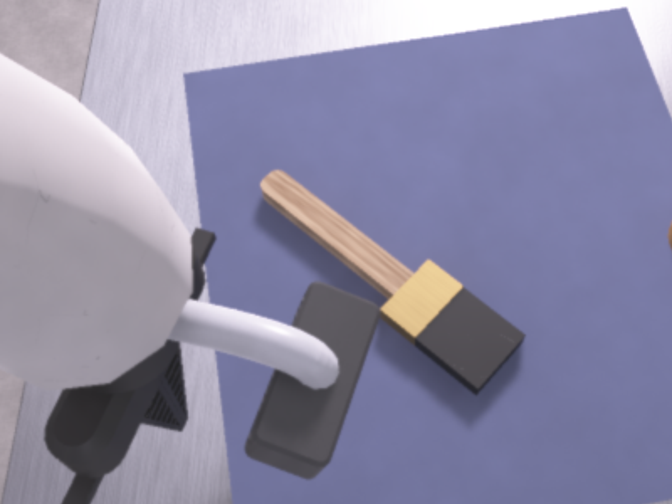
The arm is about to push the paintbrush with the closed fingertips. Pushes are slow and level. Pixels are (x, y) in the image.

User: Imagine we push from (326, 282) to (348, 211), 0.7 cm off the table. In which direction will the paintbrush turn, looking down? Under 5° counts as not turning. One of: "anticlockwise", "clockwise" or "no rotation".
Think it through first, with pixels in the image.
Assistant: In the image, it goes mostly up.
The center of mass is at (400, 285).
The push's line passes left of the center of mass.
Pushing up, left of the center of mass, turns it clockwise.
Answer: clockwise
